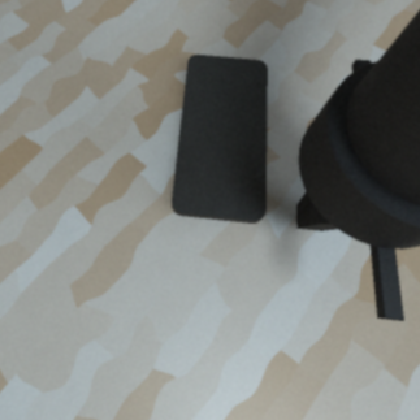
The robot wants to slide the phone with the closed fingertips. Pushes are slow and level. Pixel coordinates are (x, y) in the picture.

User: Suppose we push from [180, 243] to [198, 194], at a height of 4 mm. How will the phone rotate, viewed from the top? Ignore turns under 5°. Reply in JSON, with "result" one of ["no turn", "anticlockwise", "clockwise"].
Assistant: {"result": "no turn"}

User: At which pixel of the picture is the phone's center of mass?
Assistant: [222, 131]
